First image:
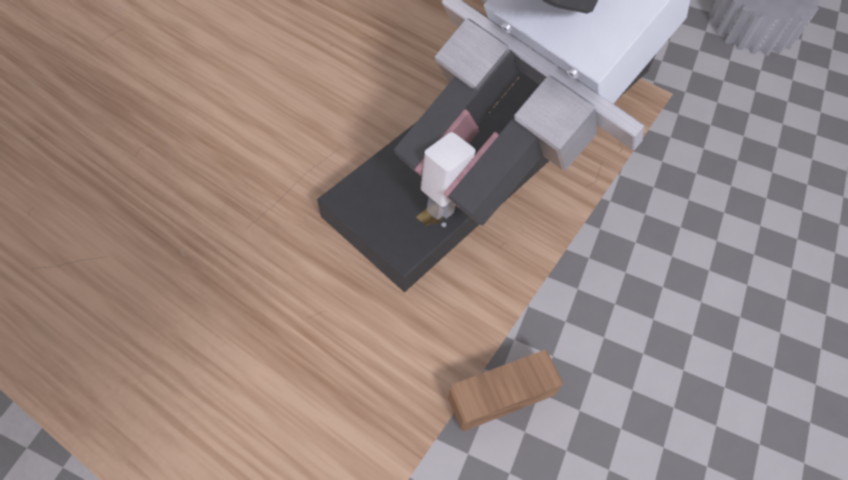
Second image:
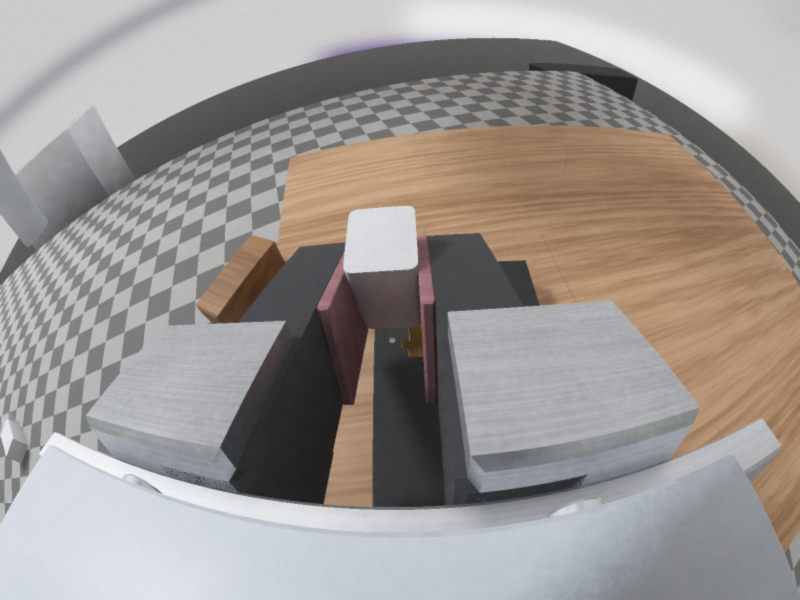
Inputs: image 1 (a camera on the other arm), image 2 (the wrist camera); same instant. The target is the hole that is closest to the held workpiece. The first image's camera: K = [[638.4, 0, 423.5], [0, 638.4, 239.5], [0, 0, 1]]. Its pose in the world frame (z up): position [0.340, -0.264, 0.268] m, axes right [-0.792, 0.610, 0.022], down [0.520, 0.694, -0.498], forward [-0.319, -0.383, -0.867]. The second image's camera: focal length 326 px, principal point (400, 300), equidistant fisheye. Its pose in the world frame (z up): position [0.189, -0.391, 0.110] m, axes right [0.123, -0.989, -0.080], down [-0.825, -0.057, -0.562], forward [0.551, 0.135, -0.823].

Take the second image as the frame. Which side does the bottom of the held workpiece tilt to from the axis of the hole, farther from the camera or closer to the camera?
Farther

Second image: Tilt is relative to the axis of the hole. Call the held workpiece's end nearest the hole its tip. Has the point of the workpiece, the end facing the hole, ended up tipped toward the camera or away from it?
Away from it

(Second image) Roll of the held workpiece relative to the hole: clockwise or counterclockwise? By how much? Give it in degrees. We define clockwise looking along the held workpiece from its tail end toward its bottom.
0°
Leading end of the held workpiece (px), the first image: (441, 208)
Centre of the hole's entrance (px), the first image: (430, 213)
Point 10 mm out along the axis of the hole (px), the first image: (431, 202)
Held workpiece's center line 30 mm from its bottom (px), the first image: (447, 166)
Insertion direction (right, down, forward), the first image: [-0.02, 0.50, 0.87]
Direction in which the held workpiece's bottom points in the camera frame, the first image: [-0.07, 0.54, 0.84]
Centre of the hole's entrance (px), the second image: (418, 339)
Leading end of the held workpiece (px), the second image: (398, 325)
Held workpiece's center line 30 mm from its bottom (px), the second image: (386, 264)
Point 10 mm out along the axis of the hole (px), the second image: (417, 324)
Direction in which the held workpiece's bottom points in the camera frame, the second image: [0.08, 0.51, 0.86]
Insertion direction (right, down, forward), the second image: [0.08, 0.56, 0.82]
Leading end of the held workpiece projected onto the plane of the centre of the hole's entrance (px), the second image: (401, 341)
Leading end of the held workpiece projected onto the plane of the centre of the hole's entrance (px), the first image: (439, 220)

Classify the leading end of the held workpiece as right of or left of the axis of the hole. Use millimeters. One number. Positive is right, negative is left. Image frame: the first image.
4.6

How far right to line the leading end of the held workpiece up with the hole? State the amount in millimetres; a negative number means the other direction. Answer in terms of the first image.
-4.6
